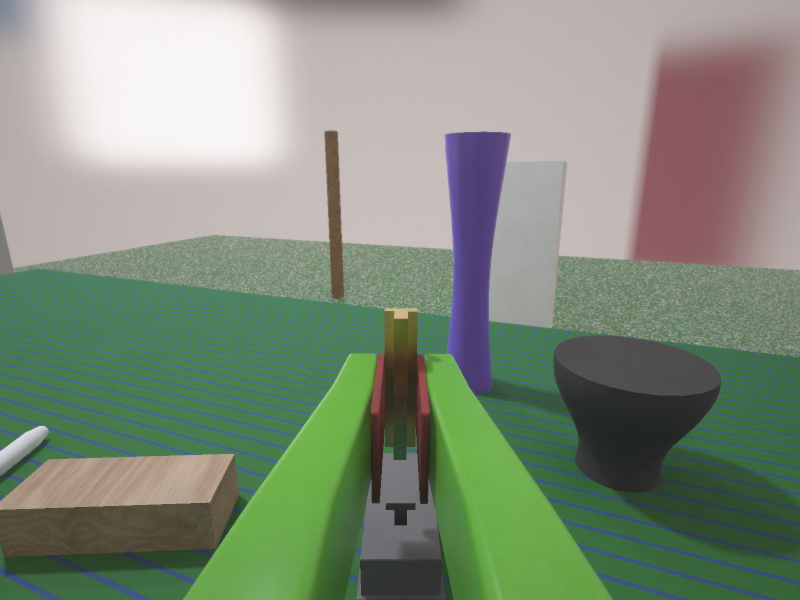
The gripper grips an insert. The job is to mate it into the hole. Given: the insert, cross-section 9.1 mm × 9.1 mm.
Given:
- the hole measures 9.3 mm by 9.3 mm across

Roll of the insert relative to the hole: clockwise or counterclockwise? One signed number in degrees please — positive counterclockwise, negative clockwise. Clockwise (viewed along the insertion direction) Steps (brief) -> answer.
Across its lower end, its midline runs from (384, 450) to (415, 450)
Matched to the hole, that would run from (384, 450) to (415, 450)
So it's rolled about 0°
So: 0

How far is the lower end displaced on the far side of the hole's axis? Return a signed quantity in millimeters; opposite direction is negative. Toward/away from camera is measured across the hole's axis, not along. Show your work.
Lower end at (400, 450), hole at (400, 513)
Gap along the axis ≈ 23.6 mm
Pushed straight in, it lands at (400, 517)
Its miss has a component of 3.7 px closer to the camera
Scale that way ≈ 2.35 px/mm
Offset = 3.7 / 2.35 = 1.6 mm
So: -1.6
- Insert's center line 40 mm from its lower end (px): (401, 321)
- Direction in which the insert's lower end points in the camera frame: [-0.01, 0.96, 0.27]
